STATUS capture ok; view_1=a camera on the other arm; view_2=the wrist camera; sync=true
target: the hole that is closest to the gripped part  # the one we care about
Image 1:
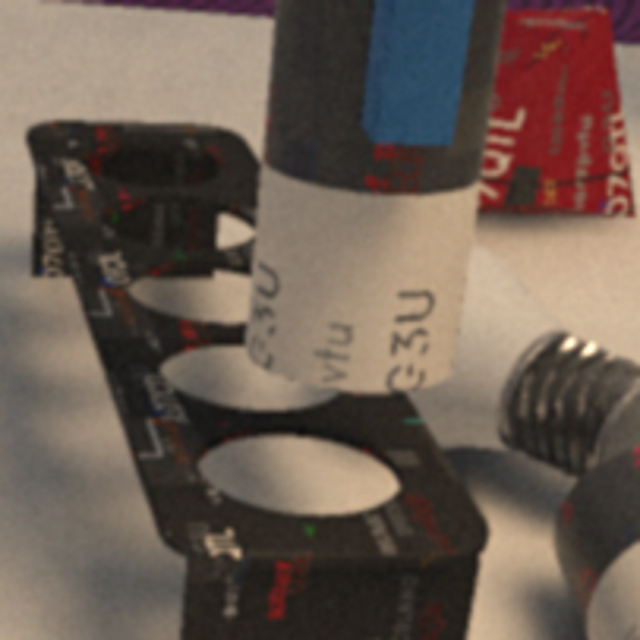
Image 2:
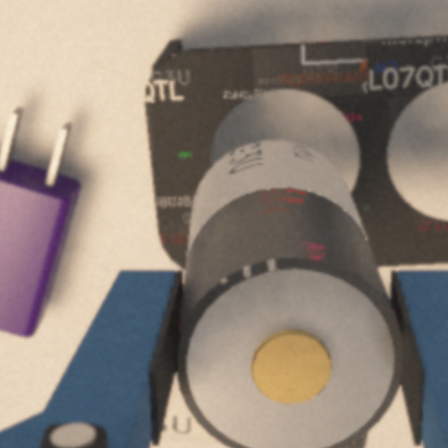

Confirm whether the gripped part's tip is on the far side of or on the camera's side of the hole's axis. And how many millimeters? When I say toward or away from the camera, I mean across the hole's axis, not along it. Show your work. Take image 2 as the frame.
Image 2: tip at (272, 217), hole at (285, 163)
Image 1: tip at (349, 358), hole at (299, 467)
Let g be the gap along the axis, d the offset away from image 2's camera, and s the offset to the right in image 2
s ≈ -2.3 mm
In image 2 it looks 11.1 mm out along the axis: 0.29 g + 0.96 d + 0.02 s = 11.1
In image 1 it looks 17.9 mm out along the axis: 0.91 g + 0.08 d + 0.42 s = 17.9
Solving: g = 20.2 mm, d = 5.5 mm
Final answer: far side, 5.5 mm

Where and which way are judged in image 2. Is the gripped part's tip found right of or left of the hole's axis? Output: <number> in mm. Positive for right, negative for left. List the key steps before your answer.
Tip at (272, 217), hole at (285, 163)
Gap along the axis ≈ 20.4 mm
Pushed straight in, it lands at (274, 185)
Its miss has a component of 10.3 px left
Scale that way ≈ 4.45 px/mm
Offset = 10.3 / 4.45 = 2.3 mm
Final answer: -2.3

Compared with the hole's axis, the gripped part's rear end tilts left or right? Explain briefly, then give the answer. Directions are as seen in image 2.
Tip at (272, 217)
50 mm back along its center line: (286, 329)
If it were straight, that would be at (268, 330)
The difference has a component of 18.3 px right
At about 6.48 px/mm, that's 18.3 / 6.48 = 2.8 mm
Its rear end leans asin(2.8 / 50) = 3° that way, so its tip points left
Final answer: right
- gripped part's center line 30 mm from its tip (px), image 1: (371, 166)
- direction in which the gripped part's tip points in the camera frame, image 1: [-0.07, 0.86, 0.51]
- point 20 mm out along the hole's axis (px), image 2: (284, 192)
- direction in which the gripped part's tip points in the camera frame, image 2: [-0.06, -0.31, 0.95]
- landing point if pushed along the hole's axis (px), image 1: (333, 474)
